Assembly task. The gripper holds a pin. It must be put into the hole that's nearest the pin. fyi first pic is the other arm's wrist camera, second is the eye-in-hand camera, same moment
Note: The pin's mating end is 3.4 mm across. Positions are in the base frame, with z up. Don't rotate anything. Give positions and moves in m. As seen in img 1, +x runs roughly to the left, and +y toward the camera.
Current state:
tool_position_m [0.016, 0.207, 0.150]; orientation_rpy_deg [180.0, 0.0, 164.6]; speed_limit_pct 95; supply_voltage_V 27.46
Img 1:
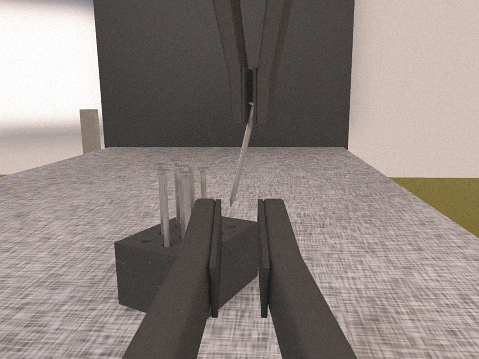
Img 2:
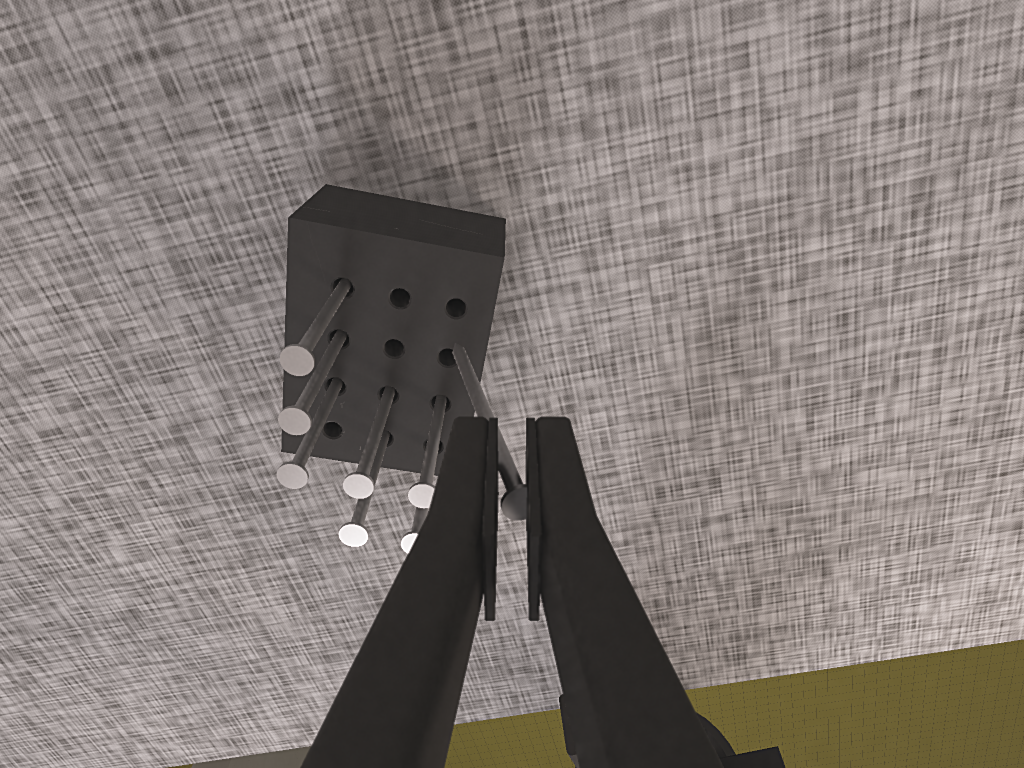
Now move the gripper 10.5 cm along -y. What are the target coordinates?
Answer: [0.016, 0.102, 0.150]

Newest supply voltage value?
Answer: 27.46 V
